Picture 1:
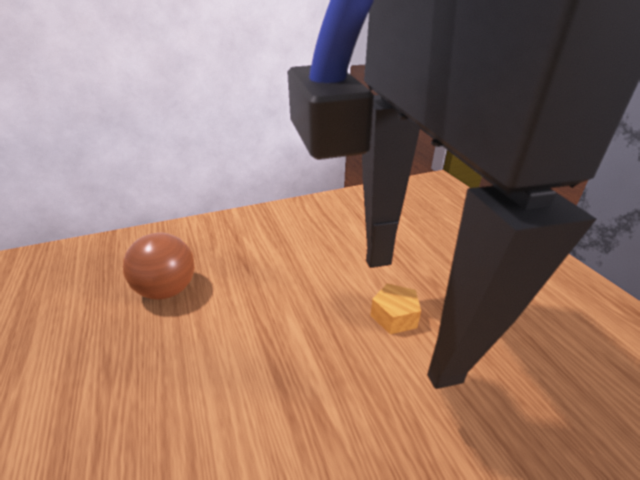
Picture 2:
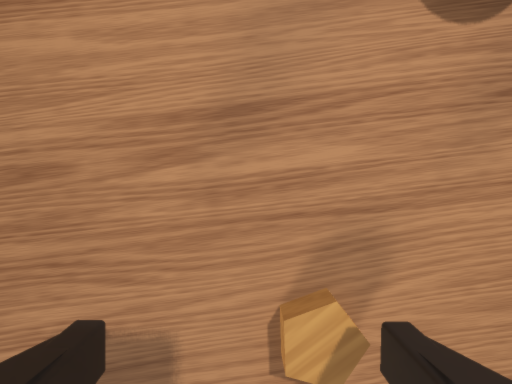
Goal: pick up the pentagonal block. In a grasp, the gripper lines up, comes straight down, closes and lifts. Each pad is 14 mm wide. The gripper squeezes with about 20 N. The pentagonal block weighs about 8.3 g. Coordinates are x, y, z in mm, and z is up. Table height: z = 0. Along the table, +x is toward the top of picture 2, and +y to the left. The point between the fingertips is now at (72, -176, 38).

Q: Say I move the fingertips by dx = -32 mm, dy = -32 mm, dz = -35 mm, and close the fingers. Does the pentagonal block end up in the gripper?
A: No.

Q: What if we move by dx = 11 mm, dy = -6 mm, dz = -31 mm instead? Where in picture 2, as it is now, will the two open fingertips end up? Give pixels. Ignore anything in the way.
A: (152, 282) and (367, 284)

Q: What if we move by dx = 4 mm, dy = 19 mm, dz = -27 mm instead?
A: (84, 303) and (308, 305)

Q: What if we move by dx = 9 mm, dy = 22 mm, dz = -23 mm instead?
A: (72, 294) and (302, 296)
